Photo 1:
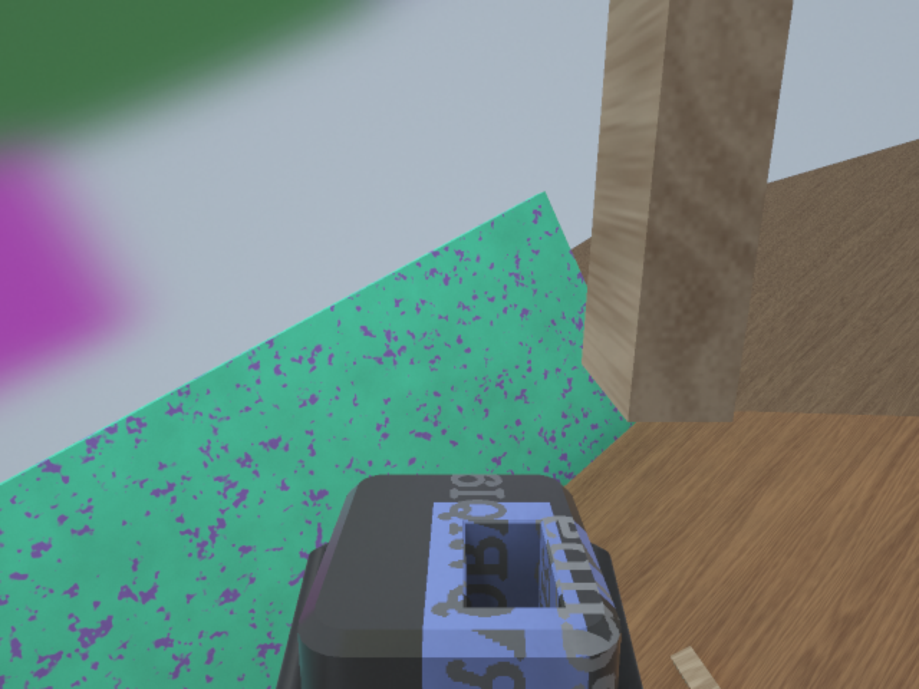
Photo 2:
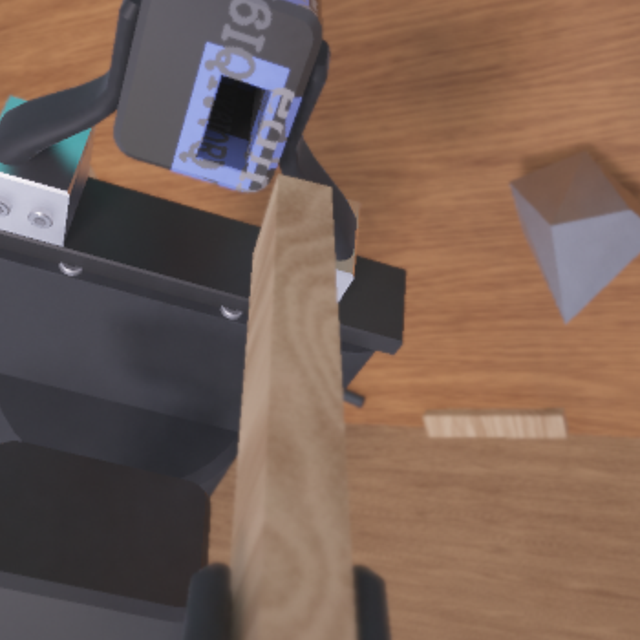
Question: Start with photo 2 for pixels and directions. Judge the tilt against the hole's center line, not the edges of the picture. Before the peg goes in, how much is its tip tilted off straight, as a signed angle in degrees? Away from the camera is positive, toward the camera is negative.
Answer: -3°
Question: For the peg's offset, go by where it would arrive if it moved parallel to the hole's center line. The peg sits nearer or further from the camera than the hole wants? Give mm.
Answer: Further, 5.6 mm.
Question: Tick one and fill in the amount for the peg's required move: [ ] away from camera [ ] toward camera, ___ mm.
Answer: Toward camera, 5.6 mm
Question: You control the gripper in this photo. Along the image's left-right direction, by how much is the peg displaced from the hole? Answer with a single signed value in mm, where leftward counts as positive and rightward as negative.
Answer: -10.0 mm
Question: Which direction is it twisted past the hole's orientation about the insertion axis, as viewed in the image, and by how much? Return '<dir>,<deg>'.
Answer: counterclockwise,3
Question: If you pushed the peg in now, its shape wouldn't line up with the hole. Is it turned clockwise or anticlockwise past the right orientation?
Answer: It's turned anticlockwise past it.
